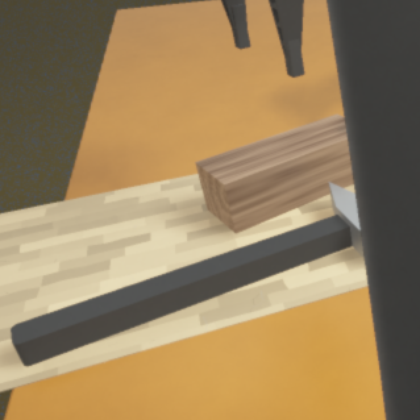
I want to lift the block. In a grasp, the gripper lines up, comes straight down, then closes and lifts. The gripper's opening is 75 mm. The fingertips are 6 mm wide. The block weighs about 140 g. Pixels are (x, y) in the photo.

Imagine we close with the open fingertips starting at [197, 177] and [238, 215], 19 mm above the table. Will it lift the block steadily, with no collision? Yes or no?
Yes
